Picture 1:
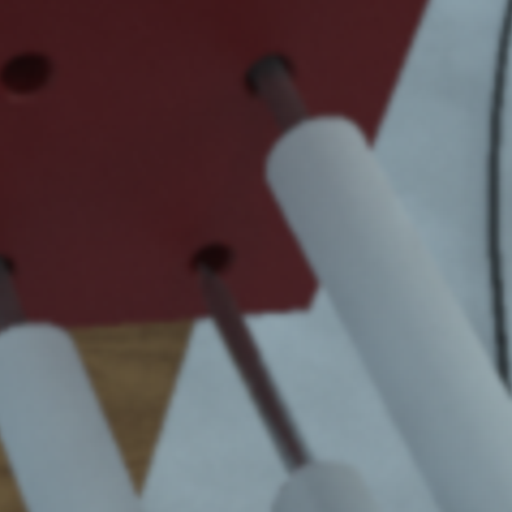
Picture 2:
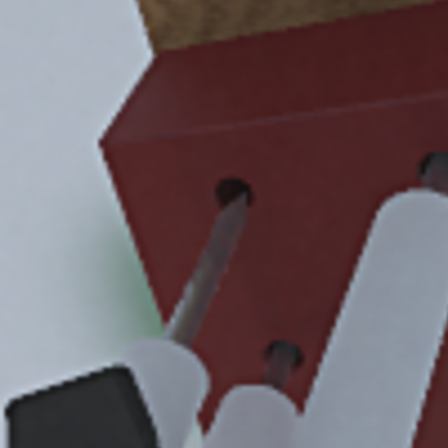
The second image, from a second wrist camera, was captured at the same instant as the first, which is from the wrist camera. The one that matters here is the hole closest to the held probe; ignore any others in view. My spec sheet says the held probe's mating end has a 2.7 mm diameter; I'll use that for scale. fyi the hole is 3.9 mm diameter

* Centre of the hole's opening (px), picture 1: [212, 261]
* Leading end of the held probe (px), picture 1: [200, 264]
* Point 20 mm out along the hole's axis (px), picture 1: [293, 429]
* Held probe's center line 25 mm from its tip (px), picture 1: [304, 472]
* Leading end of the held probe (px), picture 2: [243, 194]
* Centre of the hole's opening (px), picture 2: [233, 196]
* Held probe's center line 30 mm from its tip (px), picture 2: [154, 391]
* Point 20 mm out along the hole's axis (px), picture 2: [173, 315]
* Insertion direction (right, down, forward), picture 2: [0.40, -0.63, 0.67]
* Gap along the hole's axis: 0.2 mm
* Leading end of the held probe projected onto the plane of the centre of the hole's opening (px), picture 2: [244, 194]
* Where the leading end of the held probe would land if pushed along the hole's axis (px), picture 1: [200, 263]

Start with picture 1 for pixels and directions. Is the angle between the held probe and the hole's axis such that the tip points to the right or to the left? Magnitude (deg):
Left, 0.8°

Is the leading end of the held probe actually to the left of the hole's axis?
Yes

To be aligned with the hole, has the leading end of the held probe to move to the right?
Yes

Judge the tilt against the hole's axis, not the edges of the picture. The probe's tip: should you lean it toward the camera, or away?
toward

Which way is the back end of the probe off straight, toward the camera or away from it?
Toward the camera, by 1.6°.
